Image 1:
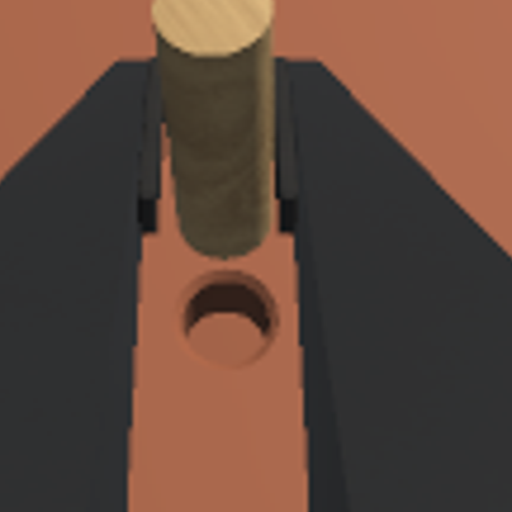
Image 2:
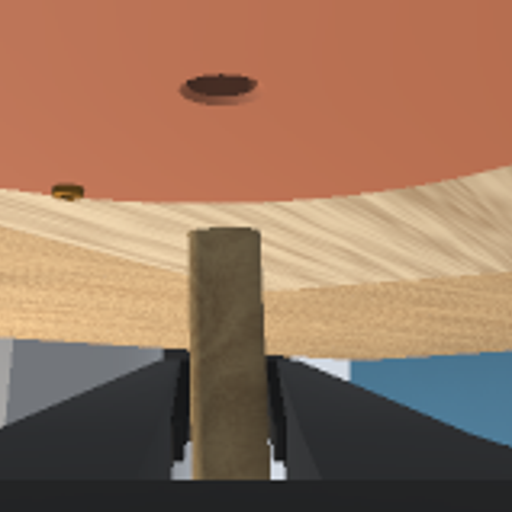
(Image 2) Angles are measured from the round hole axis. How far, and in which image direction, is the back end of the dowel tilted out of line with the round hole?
2° to the right

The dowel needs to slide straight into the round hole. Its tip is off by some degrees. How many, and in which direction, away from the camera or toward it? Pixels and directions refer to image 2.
4 degrees, toward the camera.

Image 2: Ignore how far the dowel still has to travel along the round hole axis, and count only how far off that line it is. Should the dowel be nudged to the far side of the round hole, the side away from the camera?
No

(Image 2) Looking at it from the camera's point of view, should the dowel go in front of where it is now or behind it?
front
